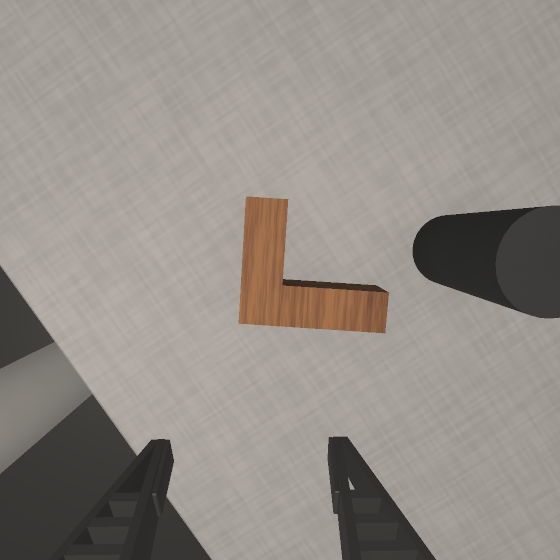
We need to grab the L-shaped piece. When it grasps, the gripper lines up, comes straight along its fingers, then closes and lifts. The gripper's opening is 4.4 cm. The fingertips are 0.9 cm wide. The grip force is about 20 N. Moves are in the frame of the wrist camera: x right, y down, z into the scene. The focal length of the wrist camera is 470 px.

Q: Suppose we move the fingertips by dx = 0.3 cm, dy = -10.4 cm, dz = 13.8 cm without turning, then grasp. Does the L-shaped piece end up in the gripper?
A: Yes.

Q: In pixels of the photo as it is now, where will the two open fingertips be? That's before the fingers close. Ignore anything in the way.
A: (231, 182) and (308, 181)
